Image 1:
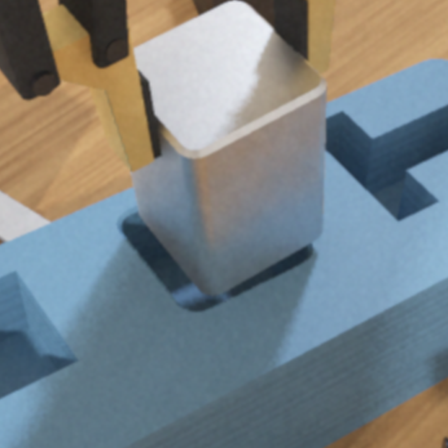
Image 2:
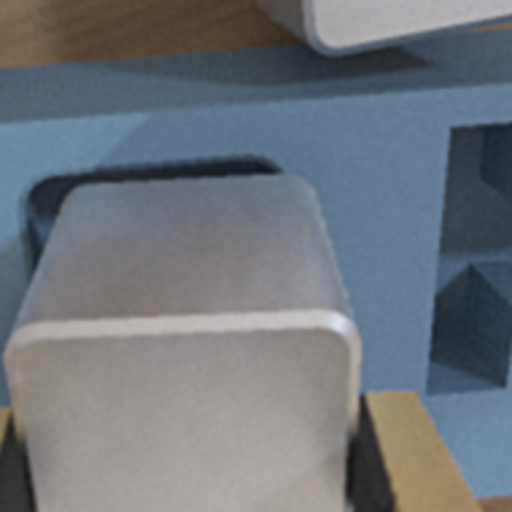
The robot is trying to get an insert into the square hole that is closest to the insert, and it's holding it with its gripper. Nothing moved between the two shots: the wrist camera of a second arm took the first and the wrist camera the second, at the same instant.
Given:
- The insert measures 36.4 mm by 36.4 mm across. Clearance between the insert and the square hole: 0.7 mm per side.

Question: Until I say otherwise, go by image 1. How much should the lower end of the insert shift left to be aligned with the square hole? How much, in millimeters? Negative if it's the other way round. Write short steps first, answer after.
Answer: Leading end at [230, 222], square hole at [214, 235]
Gap along the axis ≈ 2.3 mm
Pushed straight in, it lands at [230, 228]
Its miss has a component of 15.8 px right
Scale that way ≈ 3.9 px/mm
Offset = 15.8 / 3.9 = 4.1 mm
=> 4.1

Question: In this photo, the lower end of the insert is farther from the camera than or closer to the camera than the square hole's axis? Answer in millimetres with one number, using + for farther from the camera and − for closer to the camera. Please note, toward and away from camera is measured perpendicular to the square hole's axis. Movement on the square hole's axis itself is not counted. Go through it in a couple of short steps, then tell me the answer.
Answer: Image 1: leading end at [230, 222], square hole at [214, 235]
Image 2: leading end at [192, 299], square hole at [160, 295]
Let g be the gap along the axis, d the offset away from image 1's camera, and s the offset to the right in image 1
s ≈ 4.0 mm
In image 1 it looks 3.4 mm out along the axis: 0.69 g + 0.73 d - 0.01 s = 3.4
In image 2 it looks 1.4 mm out along the axis: 0.35 g - 0.72 d + 0.6 s = 1.4
Solving: g = 2.3 mm, d = 2.5 mm
=> 2.5

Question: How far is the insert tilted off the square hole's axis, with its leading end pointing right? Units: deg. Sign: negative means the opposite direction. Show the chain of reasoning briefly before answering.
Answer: Leading end at [230, 222]
50 mm back along its center line: [215, 71]
If it were straight, that would be at [233, 59]
The difference has a component of 17.6 px left
At about 4.65 px/mm, that's 17.6 / 4.65 = 3.8 mm
Its back end leans asin(3.8 / 50) = 4° that way, so its leading end points right
=> 4

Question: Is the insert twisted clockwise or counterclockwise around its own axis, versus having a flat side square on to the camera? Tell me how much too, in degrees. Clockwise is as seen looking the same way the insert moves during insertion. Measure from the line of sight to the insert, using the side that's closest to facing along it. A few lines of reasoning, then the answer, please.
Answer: Across its leading end, its midline runs from [173, 253] to [285, 192]
Square to the camera, that would run from [164, 229] to [296, 215]
So it's rolled about 29° counterclockwise
=> Counterclockwise, 29 degrees

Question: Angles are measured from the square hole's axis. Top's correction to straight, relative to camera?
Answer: 5° away from the camera.

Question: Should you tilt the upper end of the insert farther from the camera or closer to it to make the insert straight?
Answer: farther
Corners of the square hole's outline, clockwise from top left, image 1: [113, 219], [235, 165], [317, 252], [190, 315]
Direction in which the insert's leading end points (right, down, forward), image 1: [0.07, 0.52, 0.85]
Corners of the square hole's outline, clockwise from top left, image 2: [19, 179], [282, 158], [282, 395], [53, 416]
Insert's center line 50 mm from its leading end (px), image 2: [187, 477]
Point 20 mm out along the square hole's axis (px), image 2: [170, 347]
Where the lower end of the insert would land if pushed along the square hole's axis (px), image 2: [191, 293]

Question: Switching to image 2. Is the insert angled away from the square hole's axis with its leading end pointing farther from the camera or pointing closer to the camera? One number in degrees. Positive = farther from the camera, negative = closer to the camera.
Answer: 0

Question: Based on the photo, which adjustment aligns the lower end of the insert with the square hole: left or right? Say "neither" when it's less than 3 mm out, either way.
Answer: Left

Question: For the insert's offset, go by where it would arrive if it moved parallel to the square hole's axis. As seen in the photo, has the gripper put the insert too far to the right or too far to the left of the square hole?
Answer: It has put it too far to the right.
